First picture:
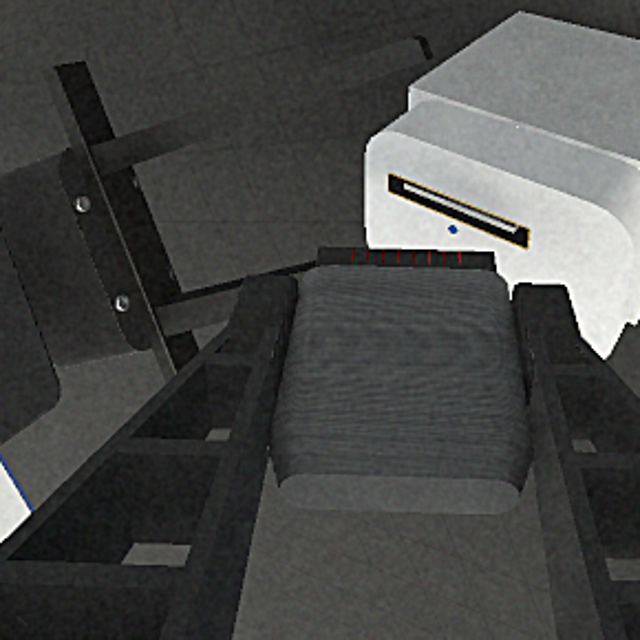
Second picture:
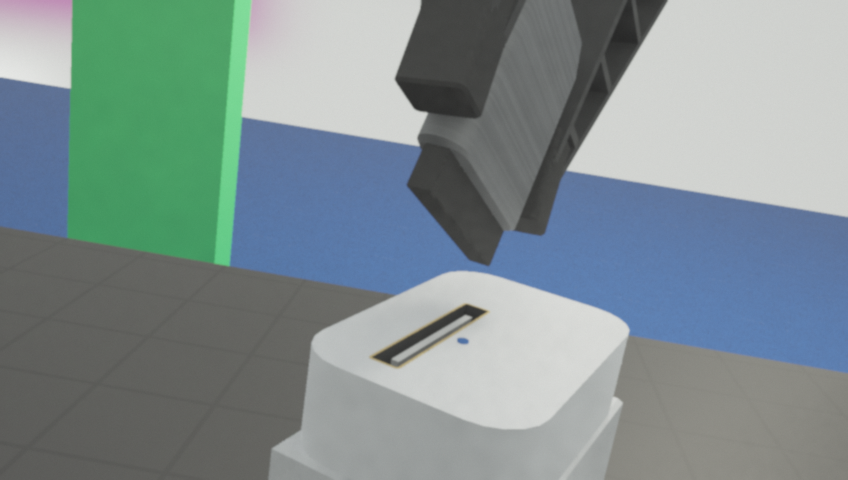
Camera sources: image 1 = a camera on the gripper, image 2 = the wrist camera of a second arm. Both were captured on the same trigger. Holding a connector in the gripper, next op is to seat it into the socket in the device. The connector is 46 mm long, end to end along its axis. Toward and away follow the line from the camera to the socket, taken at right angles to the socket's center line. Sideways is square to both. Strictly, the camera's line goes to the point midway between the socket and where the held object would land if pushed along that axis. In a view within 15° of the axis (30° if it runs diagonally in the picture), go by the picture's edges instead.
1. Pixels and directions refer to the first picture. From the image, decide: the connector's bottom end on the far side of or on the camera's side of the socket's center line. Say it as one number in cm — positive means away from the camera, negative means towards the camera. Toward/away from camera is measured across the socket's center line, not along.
0.0

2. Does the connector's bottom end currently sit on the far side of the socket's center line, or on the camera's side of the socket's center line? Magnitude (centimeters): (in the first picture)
0.0 cm

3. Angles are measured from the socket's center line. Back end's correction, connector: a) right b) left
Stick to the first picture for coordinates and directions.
b

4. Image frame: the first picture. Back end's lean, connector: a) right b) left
a

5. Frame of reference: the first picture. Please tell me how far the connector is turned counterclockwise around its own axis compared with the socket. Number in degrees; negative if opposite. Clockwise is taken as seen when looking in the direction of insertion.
0

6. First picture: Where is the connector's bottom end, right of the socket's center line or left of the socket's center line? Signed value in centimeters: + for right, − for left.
0.0
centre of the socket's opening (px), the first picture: (454, 209)
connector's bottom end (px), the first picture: (406, 257)
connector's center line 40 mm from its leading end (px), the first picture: (400, 454)
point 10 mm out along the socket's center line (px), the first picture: (429, 234)
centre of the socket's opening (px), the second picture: (435, 332)
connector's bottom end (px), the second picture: (451, 230)
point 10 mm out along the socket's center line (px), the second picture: (444, 276)
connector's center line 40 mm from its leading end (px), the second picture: (539, 25)
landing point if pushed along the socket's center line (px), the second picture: (434, 332)
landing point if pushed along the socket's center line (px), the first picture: (454, 208)

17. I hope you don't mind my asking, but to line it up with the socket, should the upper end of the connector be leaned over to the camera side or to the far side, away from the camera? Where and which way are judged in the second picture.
Camera side
